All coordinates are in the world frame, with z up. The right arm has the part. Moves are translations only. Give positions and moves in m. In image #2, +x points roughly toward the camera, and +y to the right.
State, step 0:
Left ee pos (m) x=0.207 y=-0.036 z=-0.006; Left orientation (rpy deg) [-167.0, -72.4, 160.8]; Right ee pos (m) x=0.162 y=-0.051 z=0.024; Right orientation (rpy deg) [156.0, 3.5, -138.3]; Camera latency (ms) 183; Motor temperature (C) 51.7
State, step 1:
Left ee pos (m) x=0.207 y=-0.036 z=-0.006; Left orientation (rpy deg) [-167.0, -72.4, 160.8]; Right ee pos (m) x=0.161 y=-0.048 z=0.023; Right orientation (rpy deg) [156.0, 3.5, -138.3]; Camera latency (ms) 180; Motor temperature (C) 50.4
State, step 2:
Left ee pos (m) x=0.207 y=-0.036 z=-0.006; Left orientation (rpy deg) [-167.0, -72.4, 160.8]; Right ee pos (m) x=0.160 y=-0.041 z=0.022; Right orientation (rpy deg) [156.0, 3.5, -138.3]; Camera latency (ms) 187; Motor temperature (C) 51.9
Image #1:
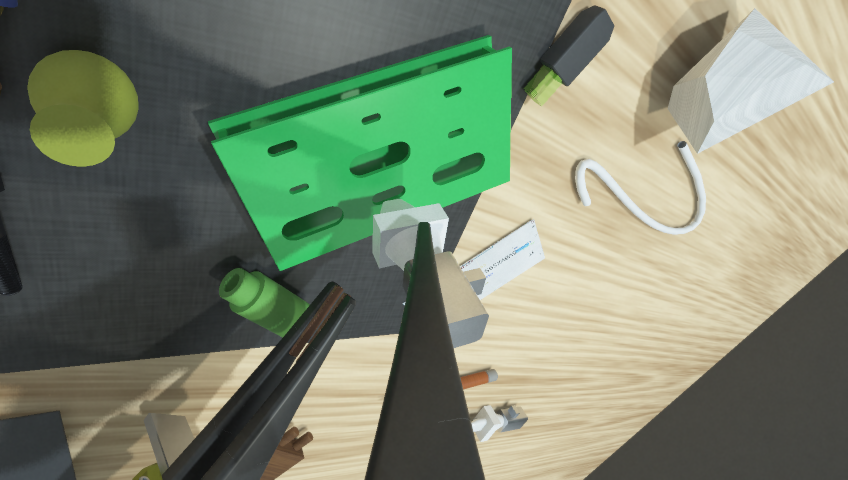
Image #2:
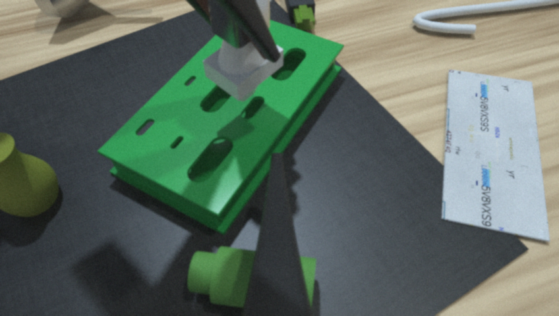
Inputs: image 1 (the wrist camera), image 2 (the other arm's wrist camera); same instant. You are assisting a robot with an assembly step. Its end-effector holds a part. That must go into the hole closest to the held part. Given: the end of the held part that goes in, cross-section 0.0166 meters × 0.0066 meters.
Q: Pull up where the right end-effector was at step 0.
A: x=0.162 y=-0.051 z=0.024
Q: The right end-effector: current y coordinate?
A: -0.041
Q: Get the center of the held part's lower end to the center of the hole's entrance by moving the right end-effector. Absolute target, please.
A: x=0.160 y=-0.039 z=0.013
